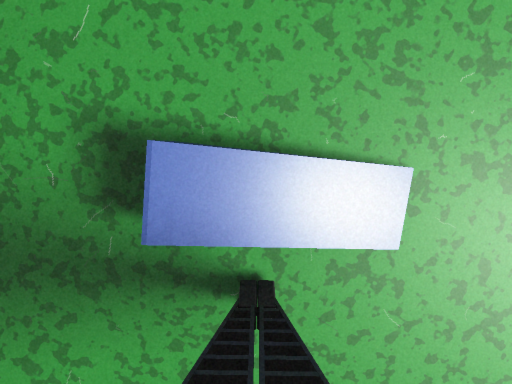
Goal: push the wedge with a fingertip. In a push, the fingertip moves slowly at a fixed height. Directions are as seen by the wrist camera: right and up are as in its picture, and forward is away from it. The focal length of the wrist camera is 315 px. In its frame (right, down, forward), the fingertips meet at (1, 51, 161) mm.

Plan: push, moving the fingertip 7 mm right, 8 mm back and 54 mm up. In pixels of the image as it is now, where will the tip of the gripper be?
(271, 185)

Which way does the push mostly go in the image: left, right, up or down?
up

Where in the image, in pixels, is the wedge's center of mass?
(253, 195)

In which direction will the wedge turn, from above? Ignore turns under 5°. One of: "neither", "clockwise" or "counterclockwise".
counterclockwise
